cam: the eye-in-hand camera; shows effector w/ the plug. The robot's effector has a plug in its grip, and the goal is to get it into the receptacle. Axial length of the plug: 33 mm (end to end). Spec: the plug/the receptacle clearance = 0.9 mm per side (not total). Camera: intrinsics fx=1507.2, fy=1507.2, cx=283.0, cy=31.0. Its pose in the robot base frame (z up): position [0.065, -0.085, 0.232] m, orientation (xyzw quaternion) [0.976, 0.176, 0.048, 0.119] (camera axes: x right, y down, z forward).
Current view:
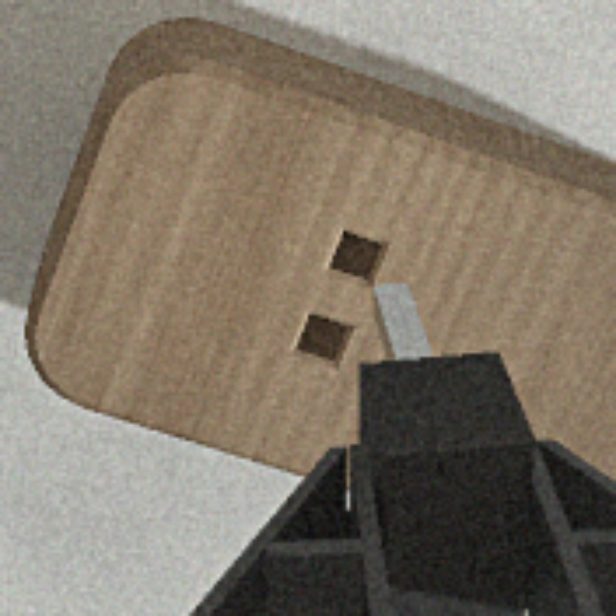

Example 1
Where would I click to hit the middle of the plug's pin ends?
(389, 346)
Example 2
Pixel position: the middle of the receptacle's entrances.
(339, 299)
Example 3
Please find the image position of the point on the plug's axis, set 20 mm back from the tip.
(427, 468)
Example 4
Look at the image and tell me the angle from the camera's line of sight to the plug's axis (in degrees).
36
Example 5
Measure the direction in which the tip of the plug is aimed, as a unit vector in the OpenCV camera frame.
[-0.11, -0.39, 0.92]
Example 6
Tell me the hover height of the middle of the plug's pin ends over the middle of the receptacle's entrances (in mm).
30.4
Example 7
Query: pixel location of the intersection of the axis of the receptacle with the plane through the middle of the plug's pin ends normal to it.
(363, 417)
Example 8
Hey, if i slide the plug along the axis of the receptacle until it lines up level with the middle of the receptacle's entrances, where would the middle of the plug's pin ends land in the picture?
(360, 237)
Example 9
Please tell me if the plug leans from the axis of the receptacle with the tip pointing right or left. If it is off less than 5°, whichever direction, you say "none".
none
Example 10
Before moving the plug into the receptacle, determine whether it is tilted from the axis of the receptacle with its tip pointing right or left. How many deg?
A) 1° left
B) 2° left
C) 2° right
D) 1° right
B
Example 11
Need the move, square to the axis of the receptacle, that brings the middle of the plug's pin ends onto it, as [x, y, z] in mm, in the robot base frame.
[0.4, -8.7, 0.0]
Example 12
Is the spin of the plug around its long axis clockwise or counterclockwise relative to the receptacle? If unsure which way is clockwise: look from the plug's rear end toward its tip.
counterclockwise
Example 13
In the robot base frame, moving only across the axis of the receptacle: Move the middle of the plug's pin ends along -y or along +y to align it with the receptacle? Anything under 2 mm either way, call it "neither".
-y
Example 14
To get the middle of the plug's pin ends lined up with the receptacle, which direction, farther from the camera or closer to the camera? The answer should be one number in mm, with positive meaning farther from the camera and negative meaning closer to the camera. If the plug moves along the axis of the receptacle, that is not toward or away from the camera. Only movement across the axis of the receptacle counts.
7.5
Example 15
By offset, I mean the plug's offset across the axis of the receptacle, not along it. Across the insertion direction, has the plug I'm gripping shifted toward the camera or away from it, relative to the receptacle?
It has shifted toward the camera.
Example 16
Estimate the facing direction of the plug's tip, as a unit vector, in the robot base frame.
[-0.11, 0.11, -0.99]
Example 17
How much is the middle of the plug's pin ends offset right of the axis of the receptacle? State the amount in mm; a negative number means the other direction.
4.5
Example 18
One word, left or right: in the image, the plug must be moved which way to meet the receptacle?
left
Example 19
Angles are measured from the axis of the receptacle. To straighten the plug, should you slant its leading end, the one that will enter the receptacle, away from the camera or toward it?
away
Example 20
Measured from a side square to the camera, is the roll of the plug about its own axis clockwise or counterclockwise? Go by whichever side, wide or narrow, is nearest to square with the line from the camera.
clockwise
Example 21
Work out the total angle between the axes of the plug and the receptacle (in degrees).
9
